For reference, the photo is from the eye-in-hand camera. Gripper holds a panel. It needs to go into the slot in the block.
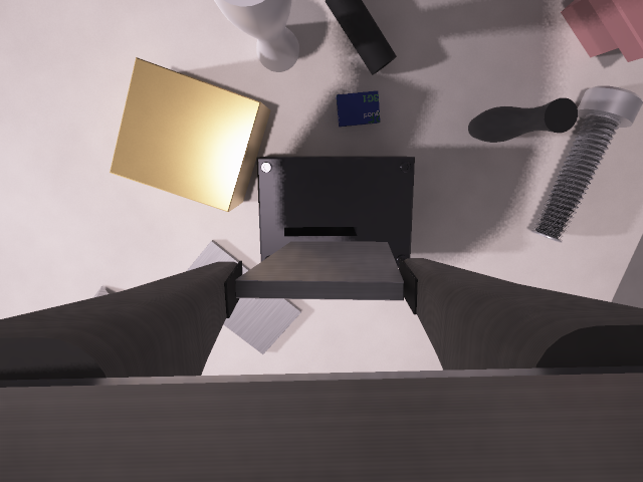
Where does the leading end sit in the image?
(338, 246)
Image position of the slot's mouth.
(320, 231)
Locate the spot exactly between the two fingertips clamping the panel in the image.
(321, 274)
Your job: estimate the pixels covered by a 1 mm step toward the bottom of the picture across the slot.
1.7
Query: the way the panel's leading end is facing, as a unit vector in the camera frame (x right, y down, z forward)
[0.09, -0.13, 0.99]
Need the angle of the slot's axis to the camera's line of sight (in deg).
11°
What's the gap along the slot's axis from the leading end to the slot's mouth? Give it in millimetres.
Hard to tell when looking along the axis: probably 42 to 67 mm. A side view would help.
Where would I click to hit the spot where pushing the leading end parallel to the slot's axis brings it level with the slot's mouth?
(333, 222)
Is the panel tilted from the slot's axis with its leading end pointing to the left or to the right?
Right
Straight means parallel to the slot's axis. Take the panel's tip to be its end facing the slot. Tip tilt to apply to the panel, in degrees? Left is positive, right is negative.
+6°
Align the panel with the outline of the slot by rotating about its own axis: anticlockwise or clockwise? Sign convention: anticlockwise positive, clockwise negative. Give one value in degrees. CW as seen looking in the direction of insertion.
-1
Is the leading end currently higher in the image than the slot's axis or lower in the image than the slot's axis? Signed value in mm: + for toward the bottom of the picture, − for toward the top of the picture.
-5.3
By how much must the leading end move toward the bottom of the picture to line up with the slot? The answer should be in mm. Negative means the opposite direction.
5.3
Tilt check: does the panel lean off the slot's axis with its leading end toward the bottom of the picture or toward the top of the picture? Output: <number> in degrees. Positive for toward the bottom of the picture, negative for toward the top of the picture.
5
